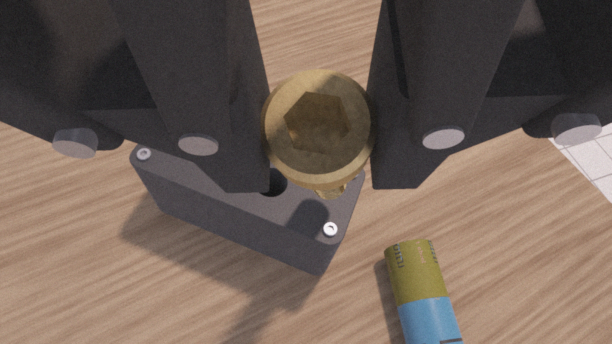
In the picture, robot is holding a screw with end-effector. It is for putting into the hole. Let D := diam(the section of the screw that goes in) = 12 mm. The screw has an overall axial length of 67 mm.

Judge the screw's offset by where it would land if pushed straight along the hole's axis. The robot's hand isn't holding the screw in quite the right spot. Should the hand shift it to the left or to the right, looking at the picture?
It should shift it to the left.
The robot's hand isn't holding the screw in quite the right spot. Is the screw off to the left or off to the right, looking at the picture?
It's off to the right.
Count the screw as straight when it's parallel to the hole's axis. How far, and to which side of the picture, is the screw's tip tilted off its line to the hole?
7° to the right
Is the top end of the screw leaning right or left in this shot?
Left.
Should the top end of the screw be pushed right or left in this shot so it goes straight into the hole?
Right.
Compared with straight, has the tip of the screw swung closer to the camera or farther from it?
farther
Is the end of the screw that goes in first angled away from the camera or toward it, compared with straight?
away
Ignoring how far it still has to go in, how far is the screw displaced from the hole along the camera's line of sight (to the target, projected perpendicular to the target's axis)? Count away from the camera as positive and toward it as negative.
-3 mm
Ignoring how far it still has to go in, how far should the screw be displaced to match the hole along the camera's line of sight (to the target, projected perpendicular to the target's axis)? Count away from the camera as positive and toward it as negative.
+3 mm
